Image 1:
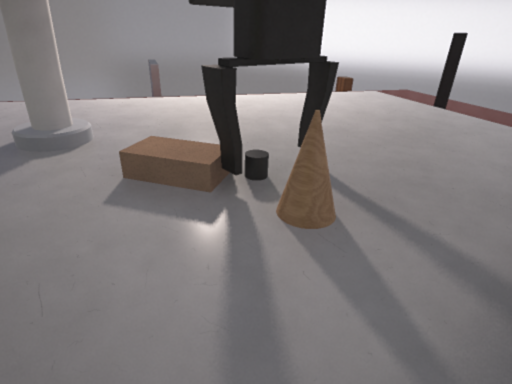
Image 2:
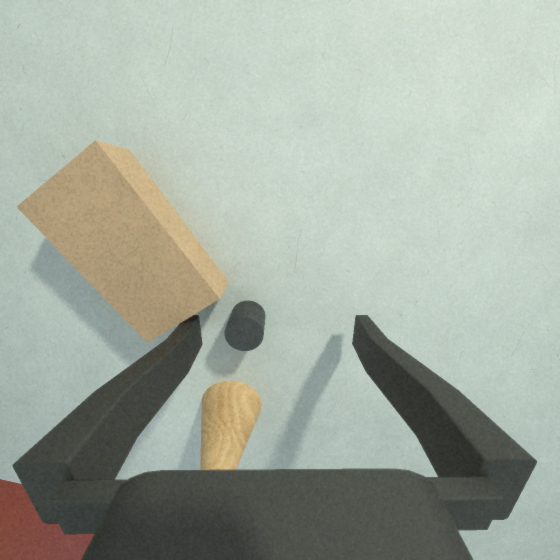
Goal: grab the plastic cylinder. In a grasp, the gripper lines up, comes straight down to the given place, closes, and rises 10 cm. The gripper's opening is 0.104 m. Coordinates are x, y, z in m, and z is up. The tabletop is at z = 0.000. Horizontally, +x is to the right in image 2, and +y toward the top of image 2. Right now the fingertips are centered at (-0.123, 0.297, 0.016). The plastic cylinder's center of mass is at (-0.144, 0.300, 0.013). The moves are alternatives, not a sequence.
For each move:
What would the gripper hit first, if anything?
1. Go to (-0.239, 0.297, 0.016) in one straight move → The box
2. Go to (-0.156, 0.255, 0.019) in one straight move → Nothing
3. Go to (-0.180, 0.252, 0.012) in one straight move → Nothing
